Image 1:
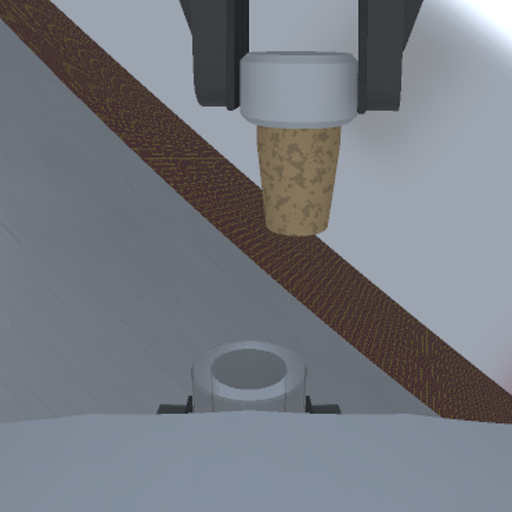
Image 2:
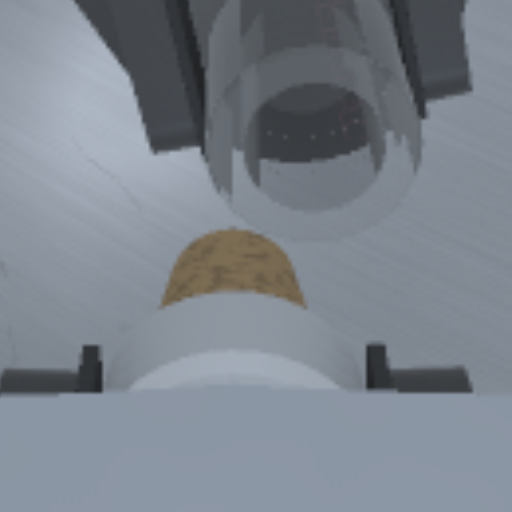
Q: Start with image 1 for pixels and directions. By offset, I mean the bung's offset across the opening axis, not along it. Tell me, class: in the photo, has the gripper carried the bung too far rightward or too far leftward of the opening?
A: It has carried it too far rightward.
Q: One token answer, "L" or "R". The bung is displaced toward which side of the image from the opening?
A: R
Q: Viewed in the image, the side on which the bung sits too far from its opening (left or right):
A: Right
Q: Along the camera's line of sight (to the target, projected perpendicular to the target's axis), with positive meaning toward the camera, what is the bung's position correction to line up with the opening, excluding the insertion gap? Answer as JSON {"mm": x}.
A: {"mm": -1}
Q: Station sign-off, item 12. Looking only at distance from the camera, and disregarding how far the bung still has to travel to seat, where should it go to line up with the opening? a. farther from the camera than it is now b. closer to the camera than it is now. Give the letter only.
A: a
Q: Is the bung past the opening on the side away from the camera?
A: No
